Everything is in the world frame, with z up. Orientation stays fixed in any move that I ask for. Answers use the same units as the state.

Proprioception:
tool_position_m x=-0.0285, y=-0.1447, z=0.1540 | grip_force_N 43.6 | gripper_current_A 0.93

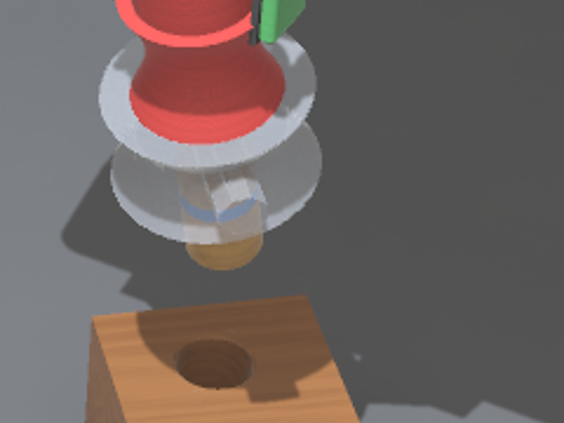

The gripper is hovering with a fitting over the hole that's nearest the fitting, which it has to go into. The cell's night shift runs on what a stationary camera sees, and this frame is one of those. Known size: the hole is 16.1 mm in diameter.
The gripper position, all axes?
x=-0.0285, y=-0.1447, z=0.1540

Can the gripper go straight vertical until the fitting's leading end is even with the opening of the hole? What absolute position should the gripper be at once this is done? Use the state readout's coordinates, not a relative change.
x=-0.0285, y=-0.1447, z=0.1244
